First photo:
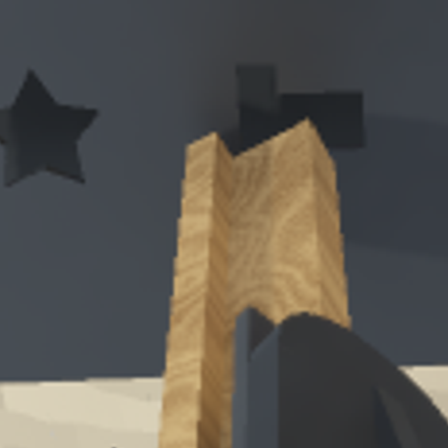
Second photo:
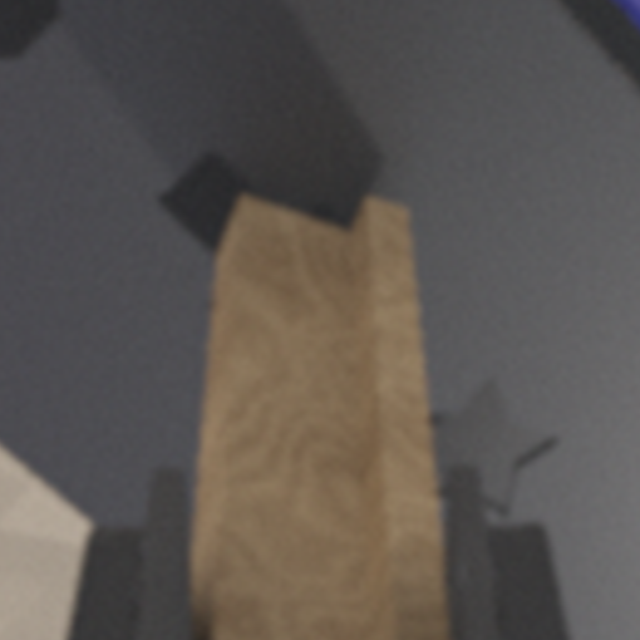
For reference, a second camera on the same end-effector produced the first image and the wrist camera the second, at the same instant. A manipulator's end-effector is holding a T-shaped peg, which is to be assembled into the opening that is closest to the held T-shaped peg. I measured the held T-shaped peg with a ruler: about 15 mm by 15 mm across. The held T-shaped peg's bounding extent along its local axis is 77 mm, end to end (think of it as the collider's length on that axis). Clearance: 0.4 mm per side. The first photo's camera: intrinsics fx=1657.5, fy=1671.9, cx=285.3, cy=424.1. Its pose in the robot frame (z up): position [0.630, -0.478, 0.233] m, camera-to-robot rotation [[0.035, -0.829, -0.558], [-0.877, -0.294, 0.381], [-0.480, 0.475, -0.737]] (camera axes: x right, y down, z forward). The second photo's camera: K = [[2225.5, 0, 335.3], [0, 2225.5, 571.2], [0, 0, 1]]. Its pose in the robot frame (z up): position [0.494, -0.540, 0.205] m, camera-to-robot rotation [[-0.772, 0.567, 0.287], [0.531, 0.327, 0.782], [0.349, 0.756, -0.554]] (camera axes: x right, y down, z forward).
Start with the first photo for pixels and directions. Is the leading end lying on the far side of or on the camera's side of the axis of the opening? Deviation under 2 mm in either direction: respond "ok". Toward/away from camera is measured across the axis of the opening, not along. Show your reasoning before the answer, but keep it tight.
The first photo: leading end at [269, 166], opening at [301, 122]
The second photo: leading end at [304, 249], opening at [242, 230]
Let g be the gap along the axis, d the offset away from the first photo's camera, and s the offset to the right in the first photo
s ≈ -4.3 mm
In the first photo it looks 5.1 mm out along the axis: 0.36 g + 0.93 d + 0.03 s = 5.1
In the second photo it looks 1.4 mm out along the axis: 0.39 g - 0.68 d - 0.62 s = 1.4
Solving: g = 3.9 mm, d = 4.1 mm
Answer: Far side
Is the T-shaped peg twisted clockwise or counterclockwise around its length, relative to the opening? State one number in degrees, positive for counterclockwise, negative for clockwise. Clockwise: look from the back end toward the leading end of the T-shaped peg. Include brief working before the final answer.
Across its leading end, its midline runs from [223, 189] to [315, 142]
Matched to the opening, that would run from [216, 168] to [321, 163]
So it's rolled about 25° counterclockwise
Answer: +25
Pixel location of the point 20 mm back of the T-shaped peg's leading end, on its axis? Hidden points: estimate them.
[269, 234]
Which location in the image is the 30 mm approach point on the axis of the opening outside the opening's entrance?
[307, 222]
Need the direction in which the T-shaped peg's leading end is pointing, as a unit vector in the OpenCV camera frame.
[-0.01, -0.52, 0.85]
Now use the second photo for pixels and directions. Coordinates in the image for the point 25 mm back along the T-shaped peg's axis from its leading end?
[304, 367]
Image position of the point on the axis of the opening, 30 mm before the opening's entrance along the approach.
[233, 370]
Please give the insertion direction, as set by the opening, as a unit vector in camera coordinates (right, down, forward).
[-0.01, -0.52, 0.85]
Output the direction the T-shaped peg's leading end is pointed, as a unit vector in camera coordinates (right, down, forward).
[-0.01, -0.52, 0.85]
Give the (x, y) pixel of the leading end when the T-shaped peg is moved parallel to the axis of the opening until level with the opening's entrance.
[304, 233]
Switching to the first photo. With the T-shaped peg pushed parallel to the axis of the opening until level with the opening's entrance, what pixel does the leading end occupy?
[268, 154]
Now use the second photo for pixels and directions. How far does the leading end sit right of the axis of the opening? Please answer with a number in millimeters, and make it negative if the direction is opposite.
+5.9
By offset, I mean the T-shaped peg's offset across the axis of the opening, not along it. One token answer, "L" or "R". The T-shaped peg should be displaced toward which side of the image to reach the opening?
L
